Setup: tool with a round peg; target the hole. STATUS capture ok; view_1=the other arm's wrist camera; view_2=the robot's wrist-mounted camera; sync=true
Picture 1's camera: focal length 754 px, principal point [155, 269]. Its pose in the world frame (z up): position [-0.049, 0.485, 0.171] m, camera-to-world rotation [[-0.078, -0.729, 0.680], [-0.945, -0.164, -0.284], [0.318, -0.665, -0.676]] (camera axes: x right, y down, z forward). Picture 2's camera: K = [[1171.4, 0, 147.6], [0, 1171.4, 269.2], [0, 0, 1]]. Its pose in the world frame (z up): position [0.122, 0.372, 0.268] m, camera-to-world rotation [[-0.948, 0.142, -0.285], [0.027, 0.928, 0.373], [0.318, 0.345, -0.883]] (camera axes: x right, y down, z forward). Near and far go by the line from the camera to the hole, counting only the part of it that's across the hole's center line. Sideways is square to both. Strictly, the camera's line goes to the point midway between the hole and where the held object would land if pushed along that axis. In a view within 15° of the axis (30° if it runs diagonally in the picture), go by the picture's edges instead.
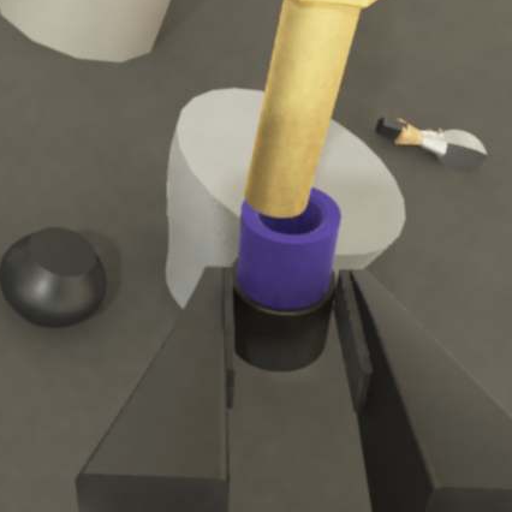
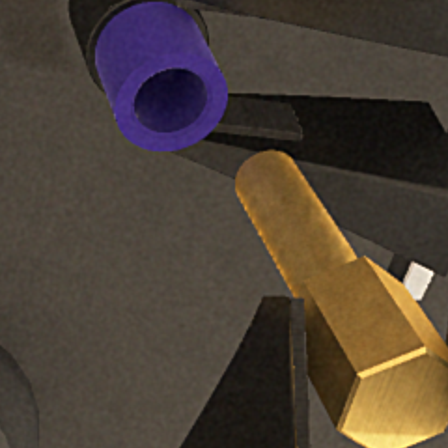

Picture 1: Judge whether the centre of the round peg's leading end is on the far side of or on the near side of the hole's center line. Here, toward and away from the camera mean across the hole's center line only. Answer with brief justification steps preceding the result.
Picture 1: tip at [275, 198], hole at [290, 211]
Picture 2: tip at [265, 179], hole at [171, 103]
Let g be the gap along the axis, d the offset away from picture 1's camera, and s the offset to the right in picture 1
s ≈ -3.0 mm
In picture 1 it looks 2.0 mm out along the axis: 0.79 g + 0.61 d + 0.01 s = 2.0
In picture 2 it looks 17.7 mm out along the axis: 0.59 g - 0.53 d - 0.61 s = 17.7
Solving: g = 13.8 mm, d = -14.6 mm
Answer: near side
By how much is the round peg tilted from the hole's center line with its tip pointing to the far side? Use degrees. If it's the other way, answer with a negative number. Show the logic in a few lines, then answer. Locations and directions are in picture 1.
If it were straight, the round peg would be seen about 53° from end-on
It's seen about 56° from end-on
Its back end leans 56 - 53 = 3° to the far side, so its tip points to the near side
Answer: -3
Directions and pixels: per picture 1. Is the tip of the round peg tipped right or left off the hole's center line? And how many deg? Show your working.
Tip at [275, 198]
30 mm back along its center line: [315, 29]
If it were straight, that would be at [292, 31]
The difference has a component of 23.5 px right
At about 7.02 px/mm, that's 23.5 / 7.02 = 3.3 mm
Its back end leans asin(3.3 / 30) = 6° that way, so its tip points left
Answer: 6° left
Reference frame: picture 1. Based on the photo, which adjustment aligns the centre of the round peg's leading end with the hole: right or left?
right
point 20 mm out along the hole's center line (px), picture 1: [301, 123]
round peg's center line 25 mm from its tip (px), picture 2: [316, 262]
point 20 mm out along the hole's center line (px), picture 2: [203, 174]
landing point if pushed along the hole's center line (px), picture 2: [242, 132]
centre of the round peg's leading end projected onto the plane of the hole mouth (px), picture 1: [269, 258]
